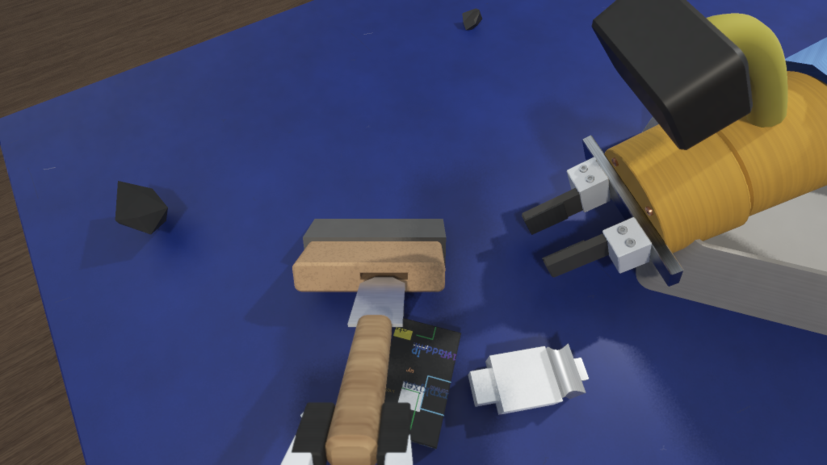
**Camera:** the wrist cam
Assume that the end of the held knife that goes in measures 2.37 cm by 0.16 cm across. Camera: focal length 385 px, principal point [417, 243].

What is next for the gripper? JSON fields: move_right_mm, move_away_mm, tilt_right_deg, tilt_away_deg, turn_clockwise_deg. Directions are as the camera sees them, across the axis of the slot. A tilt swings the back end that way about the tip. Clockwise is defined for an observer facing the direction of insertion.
{"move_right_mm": 0.0, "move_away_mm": 0.0, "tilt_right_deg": 0, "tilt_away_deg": 0, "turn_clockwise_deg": 0}
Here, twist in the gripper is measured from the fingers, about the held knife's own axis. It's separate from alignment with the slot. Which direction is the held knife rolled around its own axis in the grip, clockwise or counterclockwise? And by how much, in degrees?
0.0°
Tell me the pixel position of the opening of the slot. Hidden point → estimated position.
[384, 276]
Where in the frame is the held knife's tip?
[383, 277]
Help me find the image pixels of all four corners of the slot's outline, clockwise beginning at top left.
[360, 273], [407, 273], [407, 280], [360, 280]
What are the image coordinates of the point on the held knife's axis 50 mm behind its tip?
[374, 330]
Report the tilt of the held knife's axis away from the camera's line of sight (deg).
26.7°
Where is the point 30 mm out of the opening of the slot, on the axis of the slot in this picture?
[378, 304]
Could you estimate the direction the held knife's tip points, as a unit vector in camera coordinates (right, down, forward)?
[0.00, -0.36, 0.93]
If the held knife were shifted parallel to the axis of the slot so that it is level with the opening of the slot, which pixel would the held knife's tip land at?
[384, 276]
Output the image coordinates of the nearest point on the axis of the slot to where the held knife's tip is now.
[383, 277]
